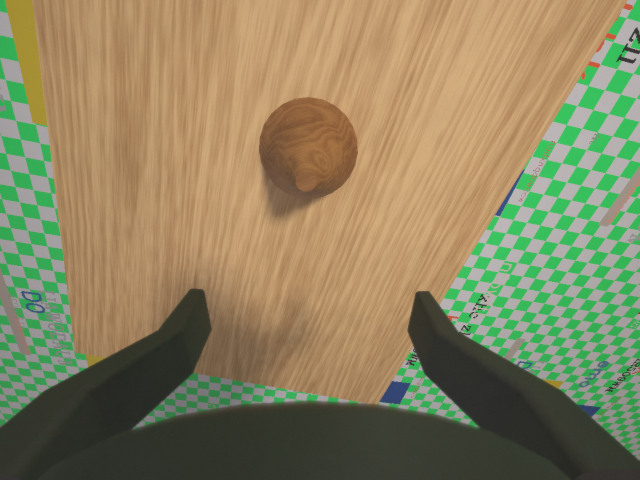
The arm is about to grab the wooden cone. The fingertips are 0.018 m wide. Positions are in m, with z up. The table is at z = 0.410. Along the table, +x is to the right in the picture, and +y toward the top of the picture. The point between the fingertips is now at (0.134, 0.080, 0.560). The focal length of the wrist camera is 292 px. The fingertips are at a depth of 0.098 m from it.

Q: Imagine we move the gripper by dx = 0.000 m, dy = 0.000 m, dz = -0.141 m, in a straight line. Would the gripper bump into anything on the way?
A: Yes.

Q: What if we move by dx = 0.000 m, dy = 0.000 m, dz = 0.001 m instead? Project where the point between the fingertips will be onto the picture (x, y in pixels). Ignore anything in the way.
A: (310, 313)

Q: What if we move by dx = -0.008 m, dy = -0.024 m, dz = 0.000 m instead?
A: (290, 362)

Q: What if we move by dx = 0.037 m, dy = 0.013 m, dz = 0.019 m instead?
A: (454, 321)

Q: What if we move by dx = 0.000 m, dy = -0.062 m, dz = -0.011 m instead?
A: (312, 398)

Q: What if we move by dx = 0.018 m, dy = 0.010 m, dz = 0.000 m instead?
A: (366, 285)

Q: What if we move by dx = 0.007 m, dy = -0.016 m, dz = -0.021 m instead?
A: (327, 306)

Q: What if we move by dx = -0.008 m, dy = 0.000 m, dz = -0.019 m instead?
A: (291, 278)
